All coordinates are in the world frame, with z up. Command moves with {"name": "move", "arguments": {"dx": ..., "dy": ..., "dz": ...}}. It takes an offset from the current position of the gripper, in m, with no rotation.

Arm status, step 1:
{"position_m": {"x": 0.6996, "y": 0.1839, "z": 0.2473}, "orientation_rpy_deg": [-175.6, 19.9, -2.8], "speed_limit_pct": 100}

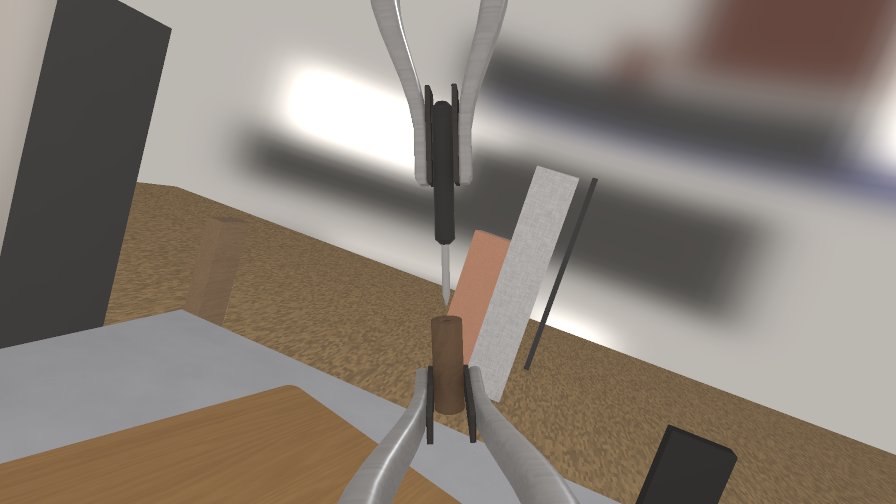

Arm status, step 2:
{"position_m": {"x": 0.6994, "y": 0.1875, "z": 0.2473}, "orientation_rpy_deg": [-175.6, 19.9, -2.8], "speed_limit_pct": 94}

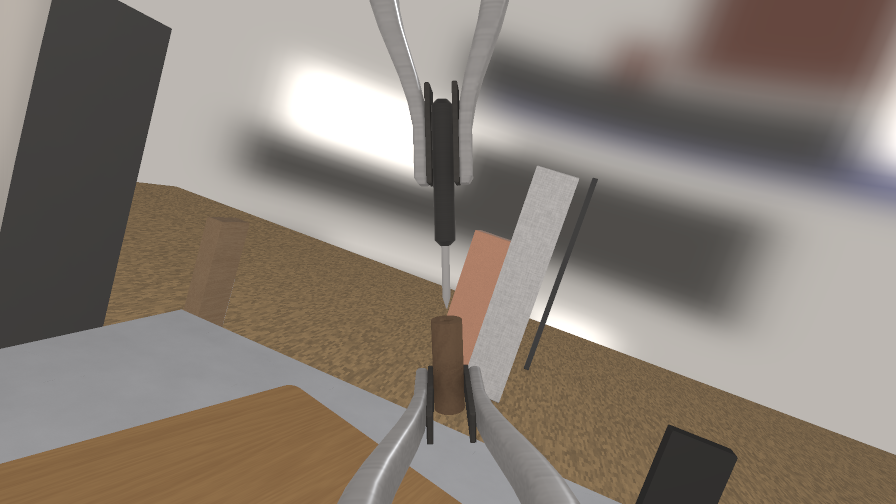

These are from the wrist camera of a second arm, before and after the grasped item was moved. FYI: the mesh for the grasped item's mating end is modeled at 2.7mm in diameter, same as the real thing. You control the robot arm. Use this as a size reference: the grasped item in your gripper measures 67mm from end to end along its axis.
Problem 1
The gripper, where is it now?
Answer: {"x": 0.6994, "y": 0.1875, "z": 0.2473}
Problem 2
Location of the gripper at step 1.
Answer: {"x": 0.6996, "y": 0.1839, "z": 0.2473}
